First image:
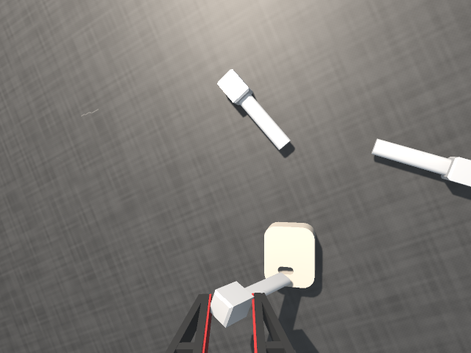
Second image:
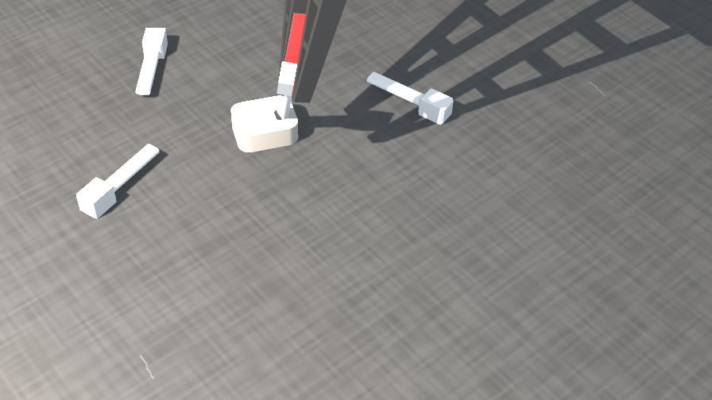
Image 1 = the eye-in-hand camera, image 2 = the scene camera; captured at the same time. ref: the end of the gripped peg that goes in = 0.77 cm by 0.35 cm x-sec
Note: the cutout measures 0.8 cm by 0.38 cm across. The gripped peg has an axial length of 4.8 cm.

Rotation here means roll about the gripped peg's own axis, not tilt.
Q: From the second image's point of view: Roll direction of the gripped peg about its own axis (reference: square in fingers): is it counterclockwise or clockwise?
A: Clockwise

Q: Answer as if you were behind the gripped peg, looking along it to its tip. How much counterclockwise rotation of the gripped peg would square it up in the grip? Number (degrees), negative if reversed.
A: 26
